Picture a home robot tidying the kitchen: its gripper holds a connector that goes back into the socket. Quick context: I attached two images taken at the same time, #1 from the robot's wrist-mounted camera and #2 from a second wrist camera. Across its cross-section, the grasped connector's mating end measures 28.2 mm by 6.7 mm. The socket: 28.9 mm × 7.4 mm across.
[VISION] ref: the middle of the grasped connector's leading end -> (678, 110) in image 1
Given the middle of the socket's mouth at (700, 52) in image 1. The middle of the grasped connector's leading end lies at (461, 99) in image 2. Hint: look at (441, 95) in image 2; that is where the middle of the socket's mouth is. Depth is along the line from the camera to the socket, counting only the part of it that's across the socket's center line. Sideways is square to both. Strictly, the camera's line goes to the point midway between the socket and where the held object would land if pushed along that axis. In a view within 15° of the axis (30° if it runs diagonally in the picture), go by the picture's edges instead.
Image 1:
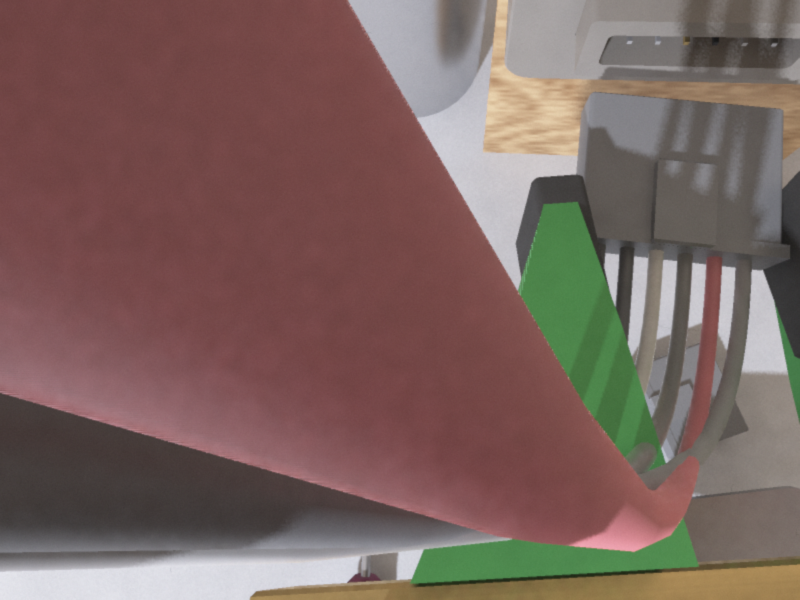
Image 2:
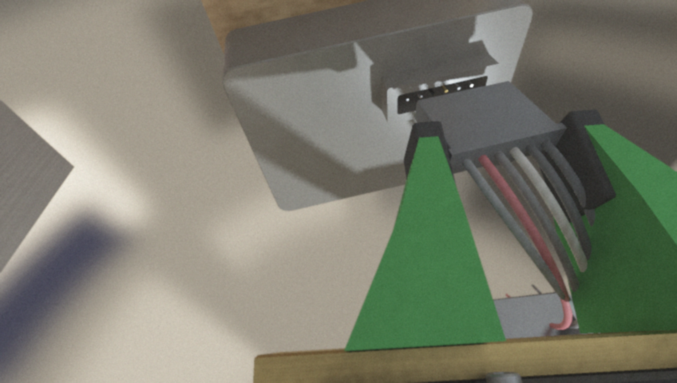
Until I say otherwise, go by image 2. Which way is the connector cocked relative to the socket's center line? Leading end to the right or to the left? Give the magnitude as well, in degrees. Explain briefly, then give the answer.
Leading end at (461, 99)
20 mm back along its center line: (498, 144)
If it were straight, that would be at (495, 144)
The difference has a component of 3.4 px to the right
At about 4.41 px/mm, that's 3.4 / 4.41 = 0.8 mm
Its back end leans asin(0.8 / 20) = 2° that way, so its leading end points to the left
=> left, 2°
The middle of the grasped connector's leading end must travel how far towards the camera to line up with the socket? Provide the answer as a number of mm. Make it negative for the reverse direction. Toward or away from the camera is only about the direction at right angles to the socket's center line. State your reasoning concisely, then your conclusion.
Image 2: leading end at (461, 99), socket at (441, 95)
Image 1: leading end at (678, 110), socket at (700, 52)
Let g be the gap along the axis, d the offset away from image 2's camera, and s the offset to the right in image 2
s ≈ 3.6 mm
In image 2 it looks 4.4 mm out along the axis: 0.68 g + 0.73 d - 0.02 s = 4.4
In image 1 it looks 7.8 mm out along the axis: 0.84 g - 0.52 d + 0.12 s = 7.8
Solving: g = 8.0 mm, d = -1.3 mm
=> -1.3
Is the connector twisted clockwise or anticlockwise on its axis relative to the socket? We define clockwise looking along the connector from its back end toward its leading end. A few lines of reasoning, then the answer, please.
Across its leading end, its midline runs from (415, 110) to (505, 90)
Matched to the socket, that would run from (415, 111) to (506, 88)
So it's rolled about 3° clockwise
=> clockwise
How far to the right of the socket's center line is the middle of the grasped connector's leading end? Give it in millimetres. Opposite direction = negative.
+3.6
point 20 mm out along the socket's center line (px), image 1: (702, 176)
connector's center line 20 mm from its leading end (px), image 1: (671, 233)
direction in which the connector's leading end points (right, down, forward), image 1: [0.13, -0.98, 0.17]
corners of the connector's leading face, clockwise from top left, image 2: (416, 100), (509, 79), (502, 99), (414, 119)
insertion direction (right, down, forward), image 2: [-0.19, -0.75, 0.64]
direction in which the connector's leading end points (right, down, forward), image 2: [-0.23, -0.74, 0.63]
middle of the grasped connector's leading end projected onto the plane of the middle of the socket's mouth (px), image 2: (449, 85)
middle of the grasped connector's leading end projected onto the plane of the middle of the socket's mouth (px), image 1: (678, 64)
